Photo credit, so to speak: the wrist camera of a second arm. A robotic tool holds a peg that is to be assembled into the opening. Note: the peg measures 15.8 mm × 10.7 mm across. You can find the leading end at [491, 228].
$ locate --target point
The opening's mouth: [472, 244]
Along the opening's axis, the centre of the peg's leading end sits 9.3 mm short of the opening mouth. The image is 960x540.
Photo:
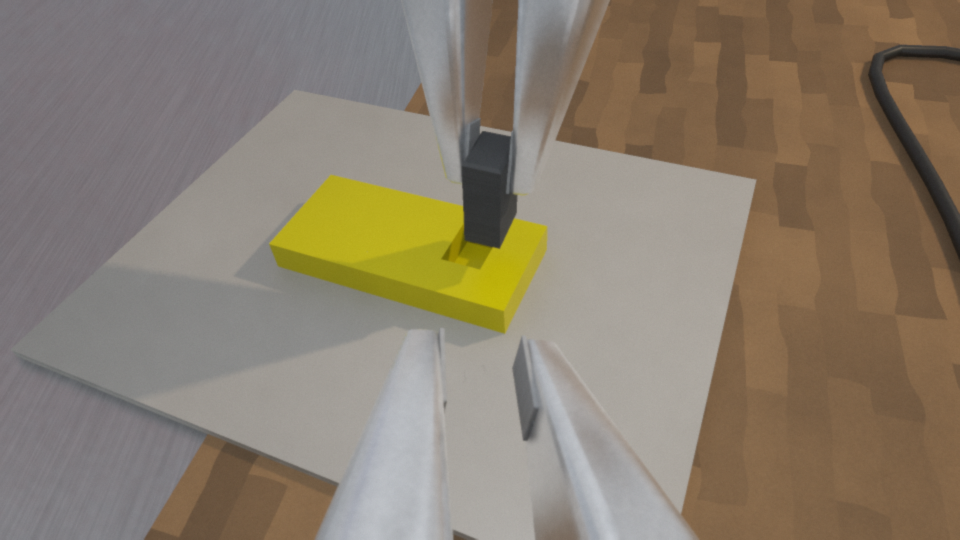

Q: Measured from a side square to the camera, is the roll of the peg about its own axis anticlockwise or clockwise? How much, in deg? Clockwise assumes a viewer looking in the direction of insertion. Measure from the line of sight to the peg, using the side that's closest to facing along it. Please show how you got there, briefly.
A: Across its leading end, its midline runs from [476, 225] to [505, 231]
Square to the camera, that would run from [475, 228] to [506, 228]
So it's rolled about 19° clockwise
Answer: 19° clockwise

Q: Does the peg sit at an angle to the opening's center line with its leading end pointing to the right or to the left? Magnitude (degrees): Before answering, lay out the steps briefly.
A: Leading end at [491, 228]
20 mm back along its center line: [491, 175]
If it were straight, that would be at [487, 174]
The difference has a component of 3.4 px to the right
At about 3.69 px/mm, that's 3.4 / 3.69 = 0.9 mm
Its tail end leans asin(0.9 / 20) = 3° that way, so its leading end points to the left
Answer: 3° left

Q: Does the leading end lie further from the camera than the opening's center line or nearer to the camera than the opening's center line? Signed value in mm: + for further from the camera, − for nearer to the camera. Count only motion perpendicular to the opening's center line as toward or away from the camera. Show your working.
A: Leading end at [491, 228], opening at [472, 244]
Gap along the axis ≈ 9.3 mm
Pushed straight in, it lands at [492, 251]
Its miss has a component of 8.2 px nearer to the camera
Scale that way ≈ 2.3 px/mm
Offset = 8.2 / 2.3 = 3.6 mm
Answer: -3.6

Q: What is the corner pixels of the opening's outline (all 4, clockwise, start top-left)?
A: [465, 221], [502, 230], [480, 269], [440, 259]

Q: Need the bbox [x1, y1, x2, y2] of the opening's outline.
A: [440, 221, 502, 269]

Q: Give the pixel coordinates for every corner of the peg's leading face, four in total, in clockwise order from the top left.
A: [484, 209], [513, 216], [498, 248], [468, 241]

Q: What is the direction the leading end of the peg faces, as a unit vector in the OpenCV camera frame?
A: [0.01, 0.67, 0.74]

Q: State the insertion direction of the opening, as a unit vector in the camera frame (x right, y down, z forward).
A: [0.06, 0.69, 0.72]
